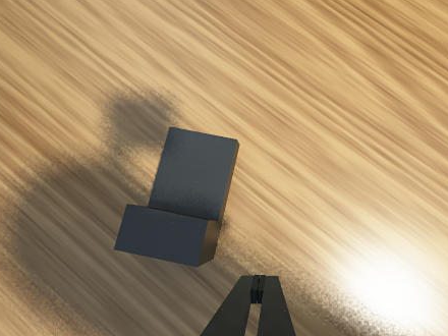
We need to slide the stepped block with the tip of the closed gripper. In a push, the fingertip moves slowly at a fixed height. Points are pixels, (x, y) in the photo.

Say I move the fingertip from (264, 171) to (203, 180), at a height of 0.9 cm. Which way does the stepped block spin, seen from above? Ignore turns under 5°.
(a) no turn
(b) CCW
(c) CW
b
